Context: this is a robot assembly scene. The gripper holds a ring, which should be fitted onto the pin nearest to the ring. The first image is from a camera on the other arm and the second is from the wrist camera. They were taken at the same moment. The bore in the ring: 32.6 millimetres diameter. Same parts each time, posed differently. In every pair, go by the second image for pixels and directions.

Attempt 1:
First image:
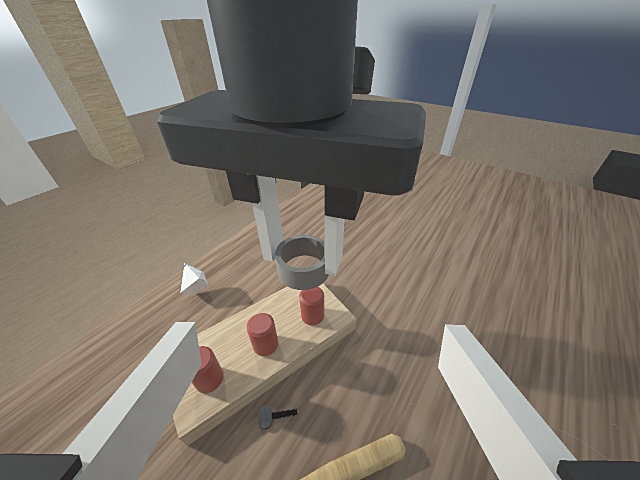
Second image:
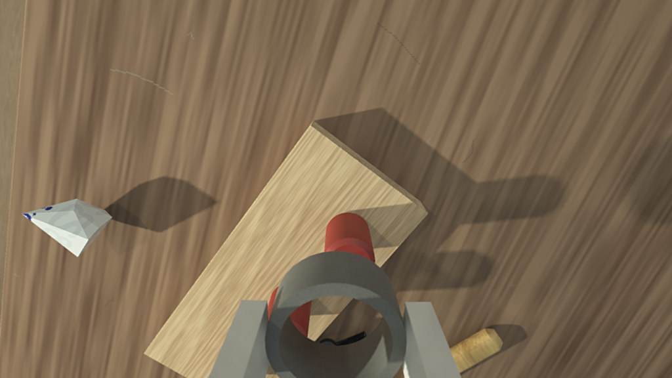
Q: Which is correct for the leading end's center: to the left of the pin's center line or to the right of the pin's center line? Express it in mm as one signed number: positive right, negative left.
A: -5
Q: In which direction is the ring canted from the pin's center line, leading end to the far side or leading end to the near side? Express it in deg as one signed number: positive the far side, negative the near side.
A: 0
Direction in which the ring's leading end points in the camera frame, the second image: [0.01, -0.29, 0.96]
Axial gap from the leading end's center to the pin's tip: 28 mm

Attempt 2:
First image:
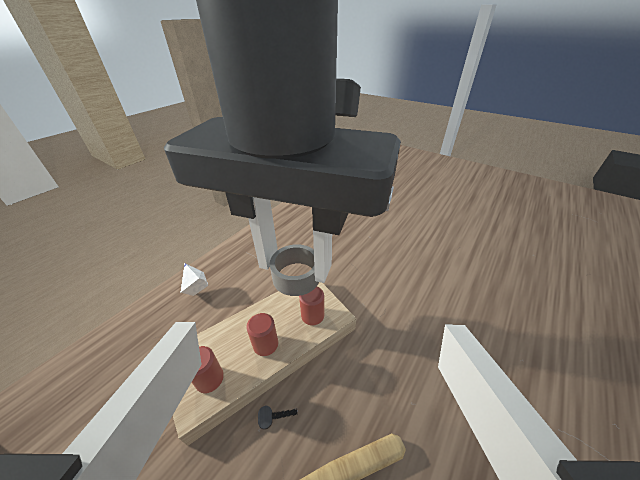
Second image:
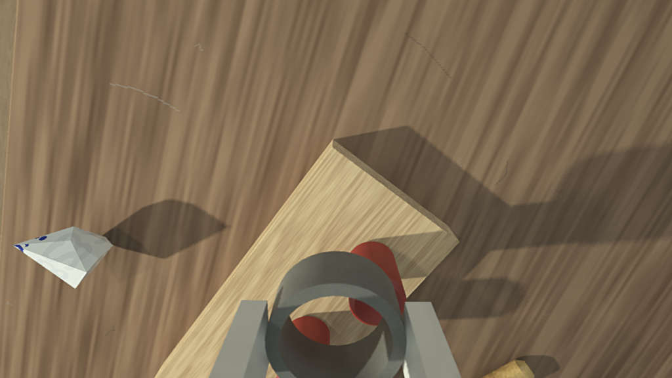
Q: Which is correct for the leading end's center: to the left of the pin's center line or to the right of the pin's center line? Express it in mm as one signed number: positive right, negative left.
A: -15
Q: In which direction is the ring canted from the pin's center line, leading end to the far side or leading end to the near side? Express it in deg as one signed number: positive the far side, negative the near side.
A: 0
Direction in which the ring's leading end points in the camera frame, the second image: [0.01, -0.30, 0.95]
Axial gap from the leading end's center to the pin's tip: 9 mm

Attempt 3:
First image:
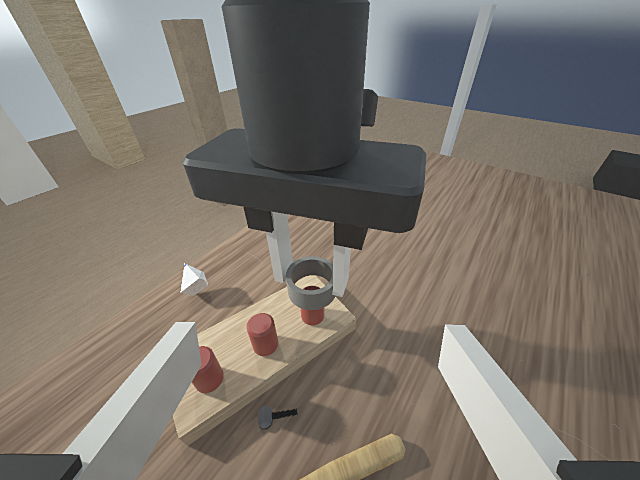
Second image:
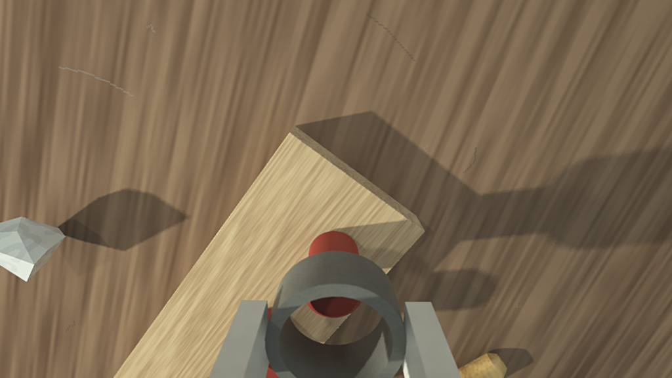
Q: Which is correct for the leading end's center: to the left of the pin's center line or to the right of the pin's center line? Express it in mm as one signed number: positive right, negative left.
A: 1
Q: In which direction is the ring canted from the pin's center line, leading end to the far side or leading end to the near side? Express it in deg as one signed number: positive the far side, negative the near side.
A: 0
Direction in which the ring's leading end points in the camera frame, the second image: [0.00, -0.31, 0.95]
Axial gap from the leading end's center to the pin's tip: 5 mm
